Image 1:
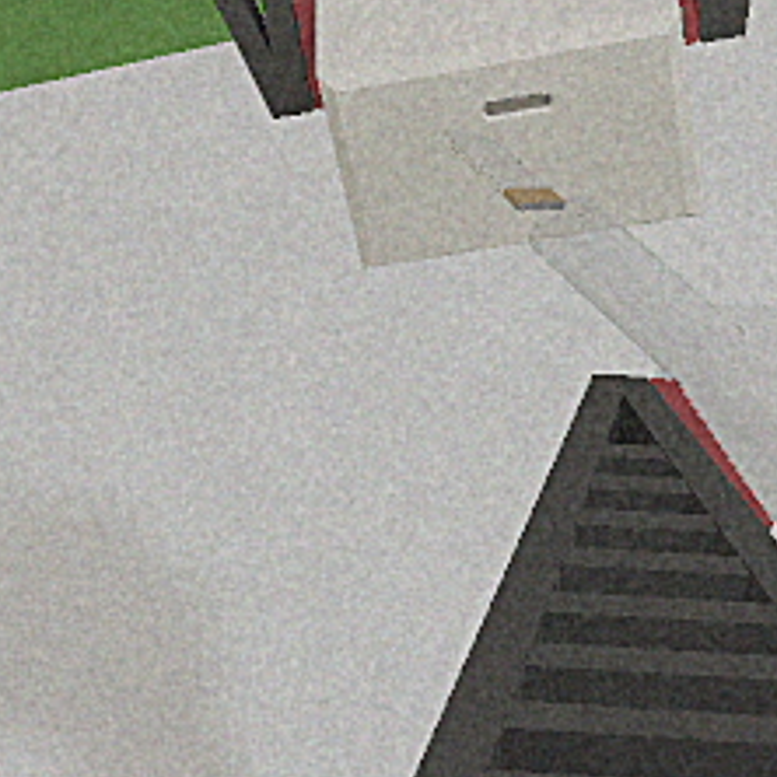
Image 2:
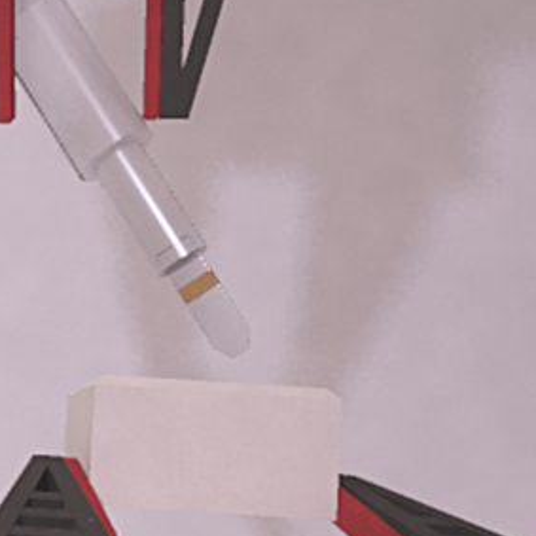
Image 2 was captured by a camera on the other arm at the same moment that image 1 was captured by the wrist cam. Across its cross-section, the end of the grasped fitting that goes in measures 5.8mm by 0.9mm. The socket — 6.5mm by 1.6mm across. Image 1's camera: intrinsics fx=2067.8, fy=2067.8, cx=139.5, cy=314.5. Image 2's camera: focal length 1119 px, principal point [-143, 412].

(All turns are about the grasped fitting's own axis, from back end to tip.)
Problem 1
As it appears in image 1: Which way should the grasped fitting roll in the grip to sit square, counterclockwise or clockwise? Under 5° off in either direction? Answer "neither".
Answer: counterclockwise
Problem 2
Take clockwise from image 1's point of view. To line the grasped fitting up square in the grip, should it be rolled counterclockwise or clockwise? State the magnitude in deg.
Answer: 18.7° counterclockwise
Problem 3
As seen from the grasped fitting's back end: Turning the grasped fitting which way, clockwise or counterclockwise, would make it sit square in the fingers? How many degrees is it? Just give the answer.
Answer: 18.7° counterclockwise
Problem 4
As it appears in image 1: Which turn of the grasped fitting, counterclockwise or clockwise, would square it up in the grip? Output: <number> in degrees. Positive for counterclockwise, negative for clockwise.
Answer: 18.7
